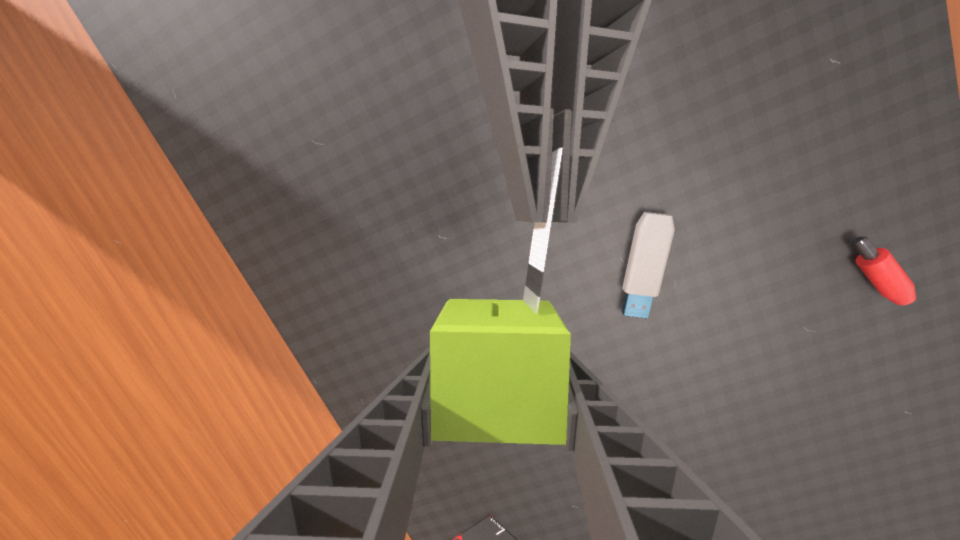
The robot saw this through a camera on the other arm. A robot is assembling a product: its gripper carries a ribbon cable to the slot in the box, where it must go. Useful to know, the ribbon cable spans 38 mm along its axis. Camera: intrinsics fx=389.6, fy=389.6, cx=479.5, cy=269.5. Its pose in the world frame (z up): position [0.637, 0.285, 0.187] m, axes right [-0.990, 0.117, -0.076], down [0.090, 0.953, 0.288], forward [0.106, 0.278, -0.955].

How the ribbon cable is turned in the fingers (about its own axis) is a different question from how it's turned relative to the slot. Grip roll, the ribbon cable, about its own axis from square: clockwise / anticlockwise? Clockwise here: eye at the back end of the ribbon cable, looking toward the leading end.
Clockwise
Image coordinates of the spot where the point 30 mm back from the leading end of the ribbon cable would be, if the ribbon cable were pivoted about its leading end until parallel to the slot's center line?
(533, 183)
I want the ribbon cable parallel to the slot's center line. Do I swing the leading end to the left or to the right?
Right
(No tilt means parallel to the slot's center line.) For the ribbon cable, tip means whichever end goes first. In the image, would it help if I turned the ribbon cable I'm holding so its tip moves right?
Yes
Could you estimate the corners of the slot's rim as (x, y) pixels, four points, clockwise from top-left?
(492, 302), (498, 302), (498, 316), (492, 315)
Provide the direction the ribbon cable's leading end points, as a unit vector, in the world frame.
[0.23, 0.96, 0.15]
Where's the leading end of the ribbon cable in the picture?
(529, 306)
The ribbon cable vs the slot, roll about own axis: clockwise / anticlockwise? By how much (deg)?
Anticlockwise, 8°
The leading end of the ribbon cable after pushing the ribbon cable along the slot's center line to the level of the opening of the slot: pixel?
(529, 309)
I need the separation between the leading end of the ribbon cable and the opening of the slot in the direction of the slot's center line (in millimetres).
0.7 mm
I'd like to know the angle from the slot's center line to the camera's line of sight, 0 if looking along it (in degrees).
76°
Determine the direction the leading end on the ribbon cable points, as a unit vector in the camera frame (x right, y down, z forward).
[-0.13, 0.98, 0.15]
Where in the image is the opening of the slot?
(495, 308)
